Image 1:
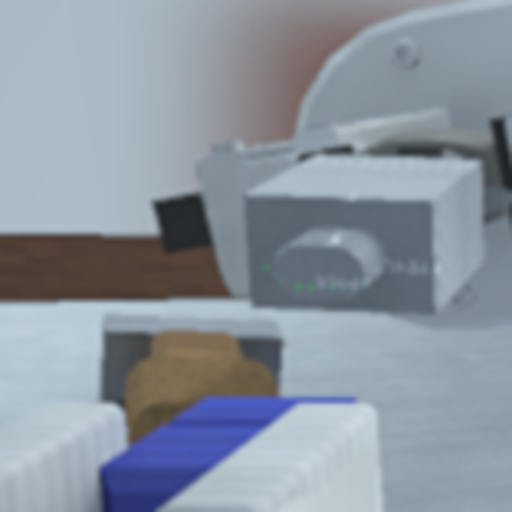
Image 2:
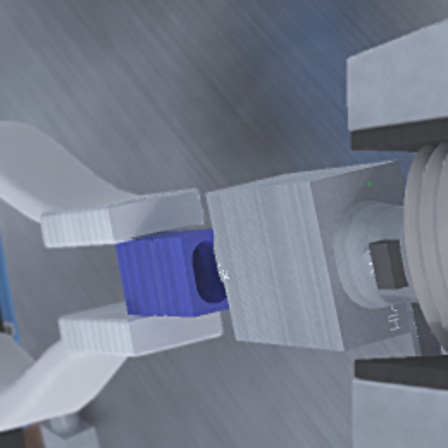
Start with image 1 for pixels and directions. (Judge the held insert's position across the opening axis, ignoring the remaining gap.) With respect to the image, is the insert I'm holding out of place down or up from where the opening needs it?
up
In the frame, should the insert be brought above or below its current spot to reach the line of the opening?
Below
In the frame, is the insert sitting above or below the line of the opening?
Above
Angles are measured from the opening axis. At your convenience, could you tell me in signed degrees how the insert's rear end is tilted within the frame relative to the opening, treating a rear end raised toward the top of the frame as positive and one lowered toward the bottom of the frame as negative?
+4°
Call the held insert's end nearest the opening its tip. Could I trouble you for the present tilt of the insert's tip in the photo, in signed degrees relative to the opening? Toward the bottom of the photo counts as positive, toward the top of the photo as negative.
+4°
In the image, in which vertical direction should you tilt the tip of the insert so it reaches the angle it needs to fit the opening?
Up
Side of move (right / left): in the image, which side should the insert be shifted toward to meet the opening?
Right
